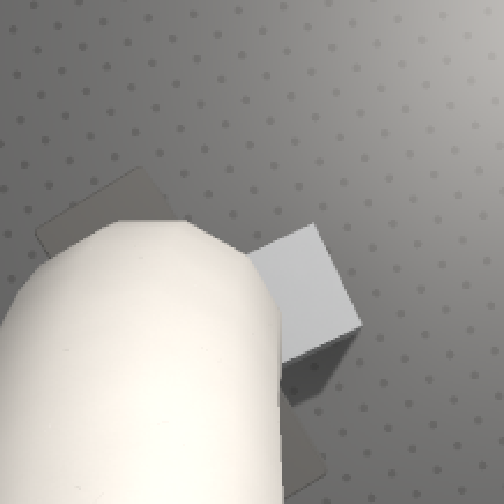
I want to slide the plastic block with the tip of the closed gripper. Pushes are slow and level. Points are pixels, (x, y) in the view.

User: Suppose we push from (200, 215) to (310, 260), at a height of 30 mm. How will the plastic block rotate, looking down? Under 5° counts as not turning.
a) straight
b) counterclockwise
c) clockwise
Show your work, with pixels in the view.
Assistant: In the view, it goes mostly right.
The center of mass is at (296, 298).
The push's line passes above the center of mass.
Pushing right, above the center of mass, turns it clockwise.
Answer: c
